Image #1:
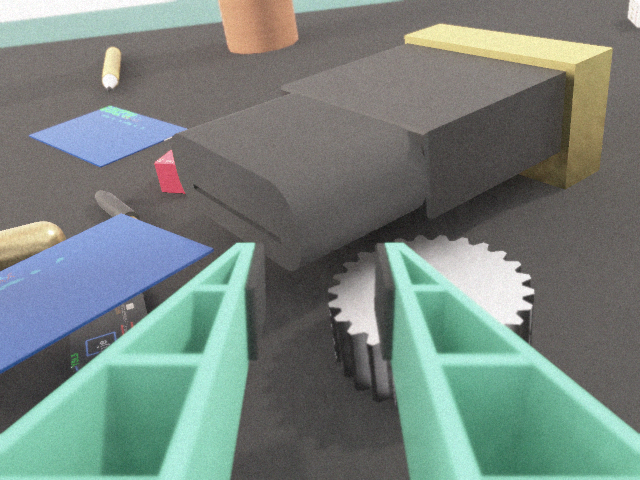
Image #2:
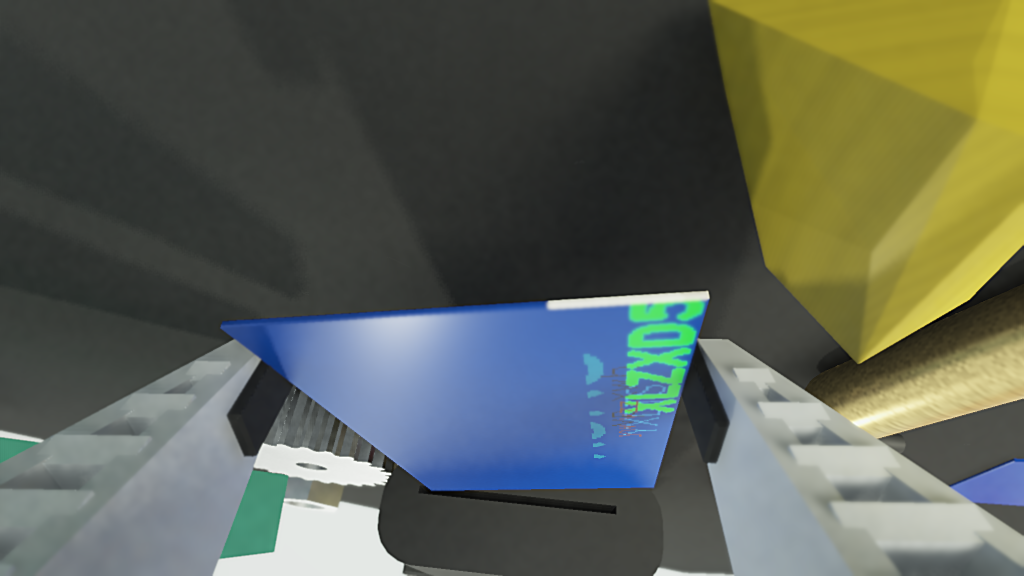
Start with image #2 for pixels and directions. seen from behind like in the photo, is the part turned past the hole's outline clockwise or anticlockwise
anticlockwise
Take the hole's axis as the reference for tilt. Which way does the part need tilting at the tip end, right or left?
Left
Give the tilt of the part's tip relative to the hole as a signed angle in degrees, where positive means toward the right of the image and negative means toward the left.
+8.3°
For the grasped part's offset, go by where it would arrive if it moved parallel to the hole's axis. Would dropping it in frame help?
No
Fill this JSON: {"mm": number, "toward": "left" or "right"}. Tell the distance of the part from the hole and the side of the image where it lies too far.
{"mm": 6, "toward": "right"}
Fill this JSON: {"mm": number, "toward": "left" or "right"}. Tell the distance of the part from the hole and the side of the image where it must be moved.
{"mm": 6, "toward": "left"}
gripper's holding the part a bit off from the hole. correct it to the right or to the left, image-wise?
to the left
